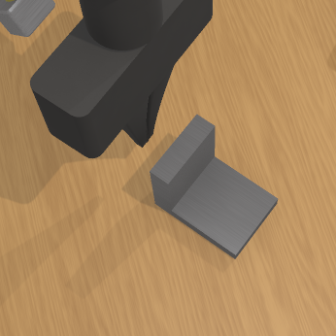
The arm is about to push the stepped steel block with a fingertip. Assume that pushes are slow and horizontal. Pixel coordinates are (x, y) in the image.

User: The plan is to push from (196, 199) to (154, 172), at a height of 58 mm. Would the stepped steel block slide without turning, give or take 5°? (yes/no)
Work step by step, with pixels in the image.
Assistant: In the image, it goes mostly left.
The center of mass is at (199, 182). Projected to the push's height, it's at (199, 163).
The push's line passes below the center of mass.
Pushing left, below the center of mass, turns it clockwise.
Answer: no
